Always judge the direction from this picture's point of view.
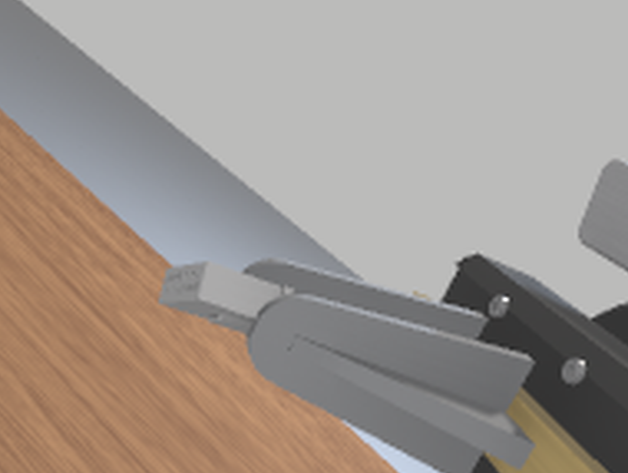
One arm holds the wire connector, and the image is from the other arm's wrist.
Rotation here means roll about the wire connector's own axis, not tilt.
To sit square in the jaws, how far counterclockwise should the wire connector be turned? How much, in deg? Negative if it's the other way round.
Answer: -28.3
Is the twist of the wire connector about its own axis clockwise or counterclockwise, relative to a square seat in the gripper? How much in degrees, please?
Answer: Counterclockwise, 28.3°
